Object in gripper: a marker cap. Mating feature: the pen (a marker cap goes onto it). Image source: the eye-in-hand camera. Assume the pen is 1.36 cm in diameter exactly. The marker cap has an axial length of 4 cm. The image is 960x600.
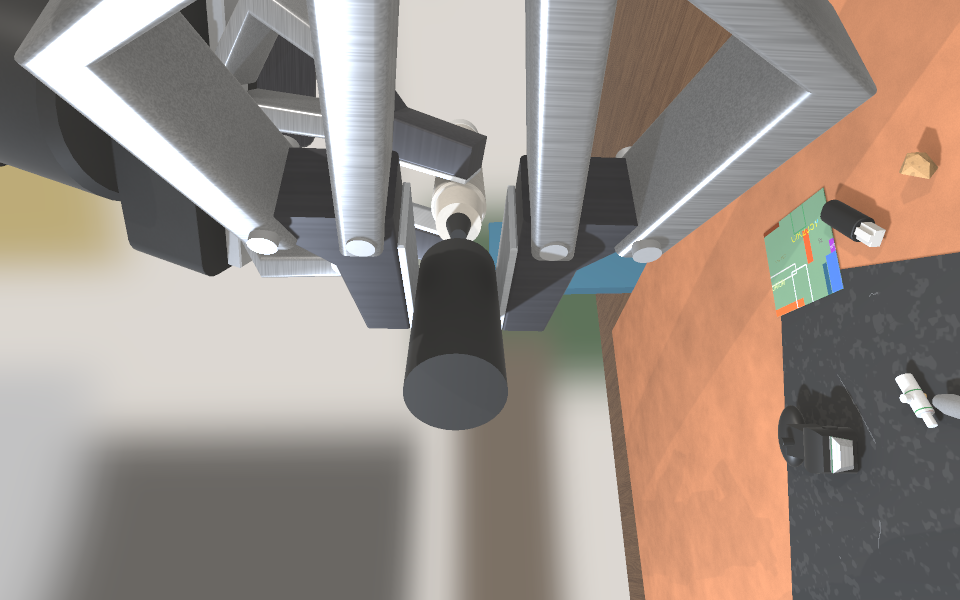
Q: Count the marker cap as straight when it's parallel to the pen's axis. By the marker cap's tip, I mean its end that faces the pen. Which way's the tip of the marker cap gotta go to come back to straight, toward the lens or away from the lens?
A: Away

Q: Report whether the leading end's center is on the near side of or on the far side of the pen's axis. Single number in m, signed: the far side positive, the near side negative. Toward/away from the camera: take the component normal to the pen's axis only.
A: 0.002

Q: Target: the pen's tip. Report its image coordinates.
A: [458, 236]

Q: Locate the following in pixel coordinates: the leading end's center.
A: [457, 271]

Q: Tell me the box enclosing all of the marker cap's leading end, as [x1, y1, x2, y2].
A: [419, 237, 495, 302]

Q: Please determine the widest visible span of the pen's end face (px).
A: 16

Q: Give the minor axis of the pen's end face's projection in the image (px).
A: 15

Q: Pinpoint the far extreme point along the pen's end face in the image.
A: [458, 244]

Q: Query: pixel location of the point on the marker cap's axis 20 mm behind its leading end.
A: [456, 322]

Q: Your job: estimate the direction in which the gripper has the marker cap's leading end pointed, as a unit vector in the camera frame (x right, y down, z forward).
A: [-0.03, -0.56, 0.83]

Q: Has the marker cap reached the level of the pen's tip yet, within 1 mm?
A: No

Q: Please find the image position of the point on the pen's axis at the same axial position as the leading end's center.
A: [457, 262]

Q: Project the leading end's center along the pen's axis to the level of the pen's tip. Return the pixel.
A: [457, 244]
